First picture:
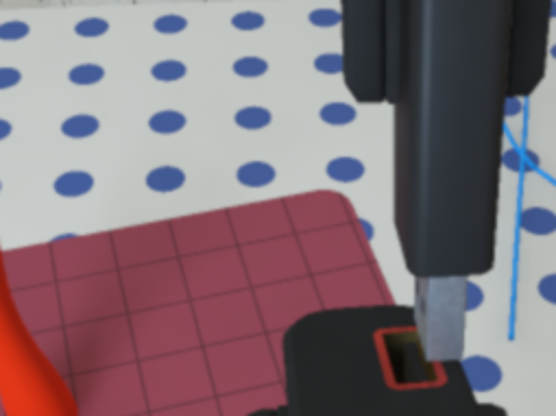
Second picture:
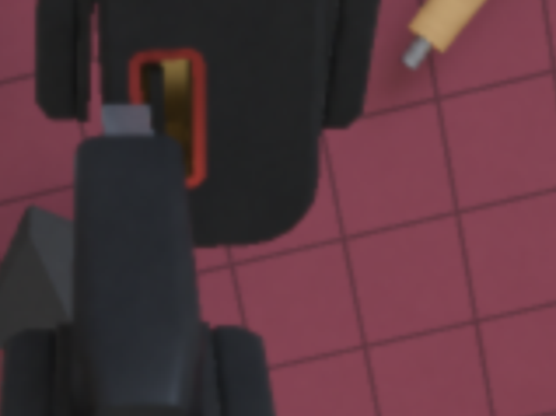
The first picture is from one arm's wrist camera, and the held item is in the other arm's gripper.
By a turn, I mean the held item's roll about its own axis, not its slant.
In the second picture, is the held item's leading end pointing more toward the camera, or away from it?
away
